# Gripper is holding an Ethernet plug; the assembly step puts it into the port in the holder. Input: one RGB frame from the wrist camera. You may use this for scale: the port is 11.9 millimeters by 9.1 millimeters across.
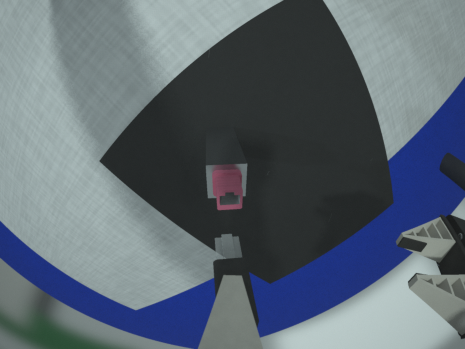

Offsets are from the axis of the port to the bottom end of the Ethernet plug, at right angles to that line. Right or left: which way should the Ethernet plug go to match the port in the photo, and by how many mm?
Right, 4.8 mm

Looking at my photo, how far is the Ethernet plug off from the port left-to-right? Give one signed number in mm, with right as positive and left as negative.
-4.8 mm

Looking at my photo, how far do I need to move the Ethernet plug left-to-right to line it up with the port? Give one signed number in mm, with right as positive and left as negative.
+4.8 mm

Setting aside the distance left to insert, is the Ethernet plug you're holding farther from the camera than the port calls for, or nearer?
Farther

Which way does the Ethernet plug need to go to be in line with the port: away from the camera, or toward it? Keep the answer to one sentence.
It needs to go toward the camera.
